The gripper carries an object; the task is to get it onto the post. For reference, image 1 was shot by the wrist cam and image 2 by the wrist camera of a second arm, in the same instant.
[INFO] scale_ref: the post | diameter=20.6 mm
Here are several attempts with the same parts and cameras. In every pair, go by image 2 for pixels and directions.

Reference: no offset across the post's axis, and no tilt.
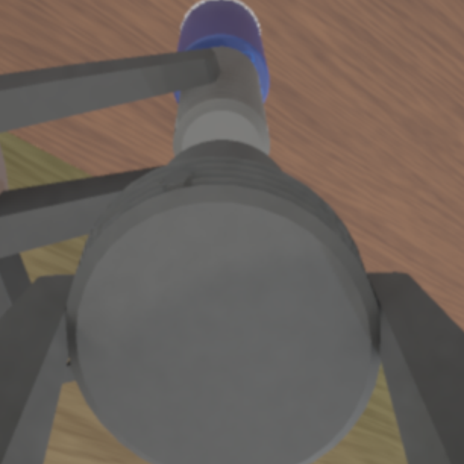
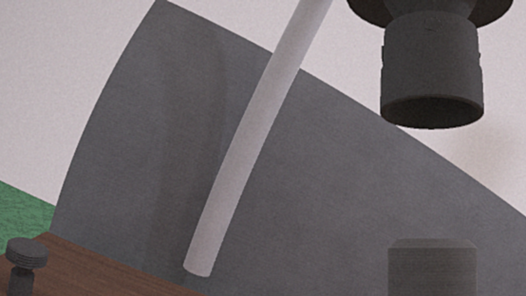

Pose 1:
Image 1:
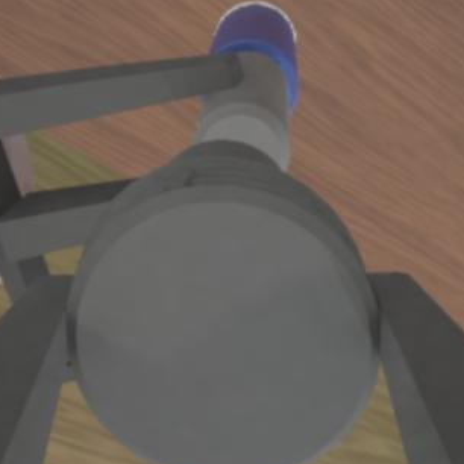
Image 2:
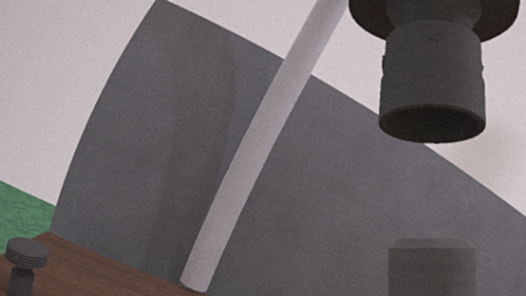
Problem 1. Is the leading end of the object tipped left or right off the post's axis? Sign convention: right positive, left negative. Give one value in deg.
-1
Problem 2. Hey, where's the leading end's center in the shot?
(431, 127)
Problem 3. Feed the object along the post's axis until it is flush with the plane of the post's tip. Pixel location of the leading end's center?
(432, 239)
